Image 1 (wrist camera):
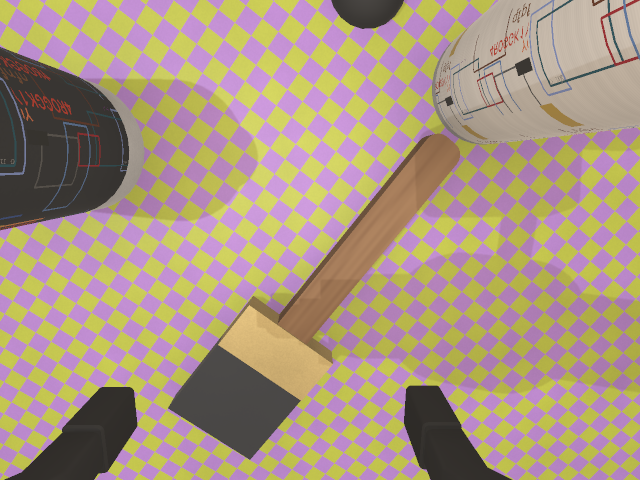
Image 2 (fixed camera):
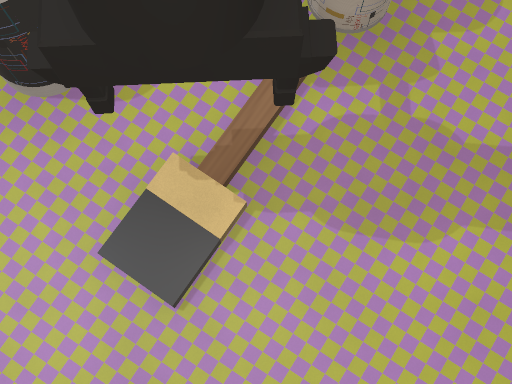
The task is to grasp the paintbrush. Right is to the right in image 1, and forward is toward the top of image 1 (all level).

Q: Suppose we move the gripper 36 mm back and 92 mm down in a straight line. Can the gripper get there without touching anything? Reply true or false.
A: false
